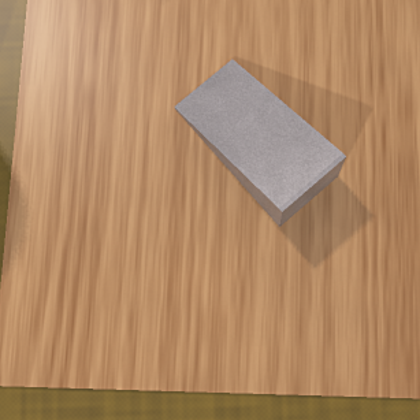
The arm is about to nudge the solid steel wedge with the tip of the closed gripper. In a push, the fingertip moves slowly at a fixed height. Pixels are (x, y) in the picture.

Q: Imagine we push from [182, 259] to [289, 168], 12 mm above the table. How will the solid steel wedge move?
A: It slides, and turns counterclockwise by about 25° (seen from above).
